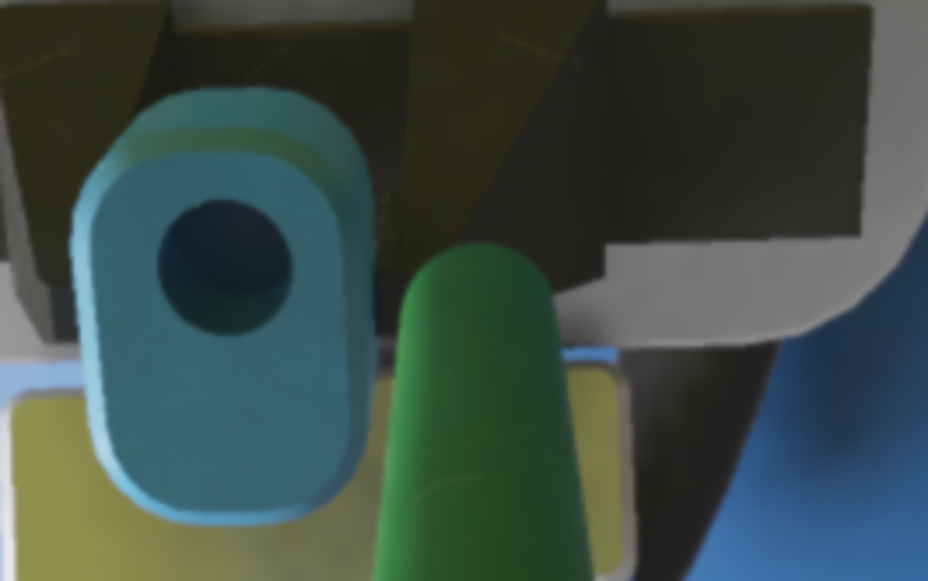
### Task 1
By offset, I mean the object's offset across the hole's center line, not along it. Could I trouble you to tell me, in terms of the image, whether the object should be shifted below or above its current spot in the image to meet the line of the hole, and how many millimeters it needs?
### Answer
Below, 3 mm
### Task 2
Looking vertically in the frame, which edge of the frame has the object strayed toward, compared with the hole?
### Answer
The top edge
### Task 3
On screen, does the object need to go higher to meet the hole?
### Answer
No
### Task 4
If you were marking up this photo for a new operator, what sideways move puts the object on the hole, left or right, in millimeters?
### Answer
Left, 17 mm
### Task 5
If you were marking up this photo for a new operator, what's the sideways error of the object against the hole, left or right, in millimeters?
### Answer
Right, 17 mm
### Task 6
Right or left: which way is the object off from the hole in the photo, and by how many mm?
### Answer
Right, 17 mm
